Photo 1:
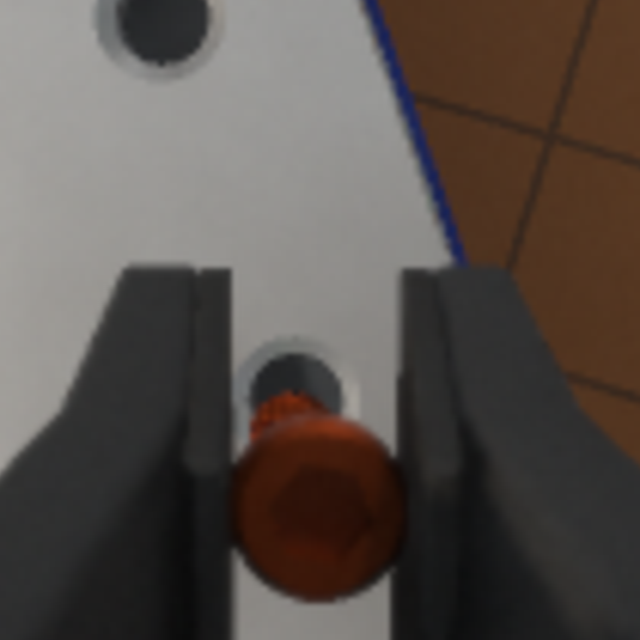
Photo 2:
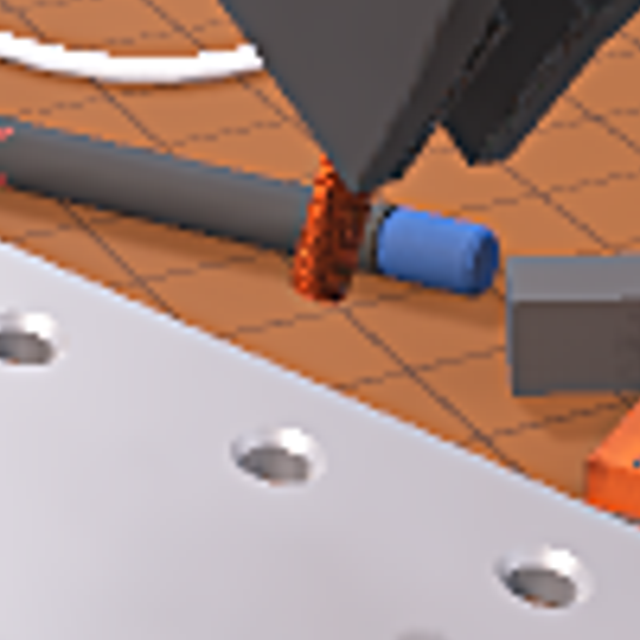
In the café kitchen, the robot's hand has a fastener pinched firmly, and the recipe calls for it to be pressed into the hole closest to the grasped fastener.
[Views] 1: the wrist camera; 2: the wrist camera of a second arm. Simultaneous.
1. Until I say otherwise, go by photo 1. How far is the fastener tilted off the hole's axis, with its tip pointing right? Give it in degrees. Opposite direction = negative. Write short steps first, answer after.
Tip at [293, 436]
30 mm back along its center line: [315, 498]
If it were straight, that would be at [255, 496]
The difference has a component of 60.0 px right
At about 18.94 px/mm, that's 60.0 / 18.94 = 3.2 mm
Its rear end leans asin(3.2 / 30) = 6° that way, so its tip points left
So: -6
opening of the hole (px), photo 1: [294, 402]
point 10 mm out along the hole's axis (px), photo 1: [285, 415]
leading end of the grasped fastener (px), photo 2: [318, 289]
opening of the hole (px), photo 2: [278, 455]
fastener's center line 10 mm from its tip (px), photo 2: [341, 199]
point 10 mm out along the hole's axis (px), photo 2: [292, 372]
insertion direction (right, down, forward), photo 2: [-0.21, 0.75, 0.63]
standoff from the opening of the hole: 19.6 mm
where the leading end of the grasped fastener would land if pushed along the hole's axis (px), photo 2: [290, 454]
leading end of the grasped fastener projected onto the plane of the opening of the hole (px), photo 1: [310, 408]
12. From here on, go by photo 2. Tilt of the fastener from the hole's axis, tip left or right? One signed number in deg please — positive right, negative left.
-4
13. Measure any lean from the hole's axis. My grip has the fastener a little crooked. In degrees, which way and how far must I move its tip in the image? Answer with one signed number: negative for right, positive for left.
-4°
